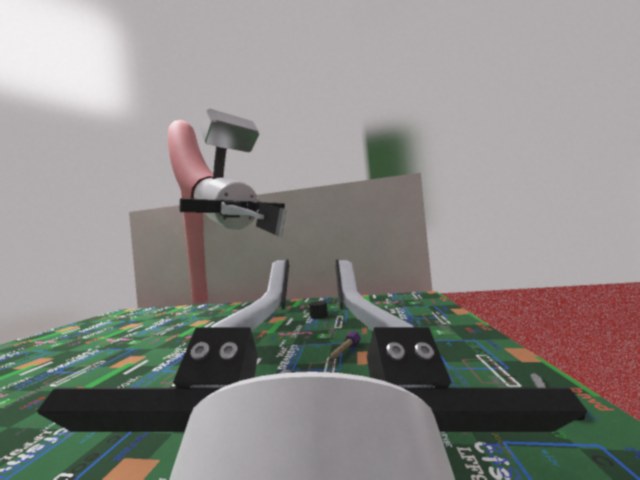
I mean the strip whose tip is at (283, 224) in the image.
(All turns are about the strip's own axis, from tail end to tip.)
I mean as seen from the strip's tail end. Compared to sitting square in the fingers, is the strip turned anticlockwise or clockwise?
Anticlockwise
